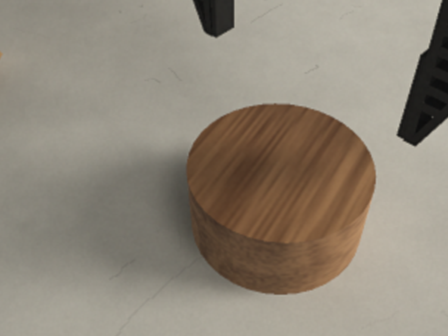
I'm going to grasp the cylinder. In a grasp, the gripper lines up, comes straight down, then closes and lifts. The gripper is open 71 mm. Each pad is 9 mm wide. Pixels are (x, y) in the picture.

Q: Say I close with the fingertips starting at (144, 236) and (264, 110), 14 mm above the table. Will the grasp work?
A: No
